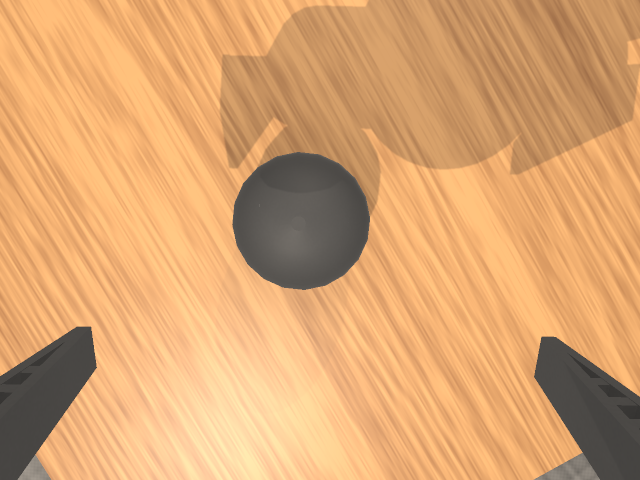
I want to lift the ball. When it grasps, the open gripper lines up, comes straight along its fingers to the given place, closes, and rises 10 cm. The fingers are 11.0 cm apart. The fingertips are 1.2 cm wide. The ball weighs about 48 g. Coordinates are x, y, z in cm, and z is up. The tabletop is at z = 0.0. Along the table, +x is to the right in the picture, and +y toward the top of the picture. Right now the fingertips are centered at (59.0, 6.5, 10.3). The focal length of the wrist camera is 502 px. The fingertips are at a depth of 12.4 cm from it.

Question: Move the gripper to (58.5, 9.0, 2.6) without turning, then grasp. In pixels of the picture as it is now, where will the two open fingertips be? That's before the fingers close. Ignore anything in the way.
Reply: (164, 233) and (441, 239)

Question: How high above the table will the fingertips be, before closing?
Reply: 2.6 cm

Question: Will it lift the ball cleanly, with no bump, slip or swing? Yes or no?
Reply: Yes
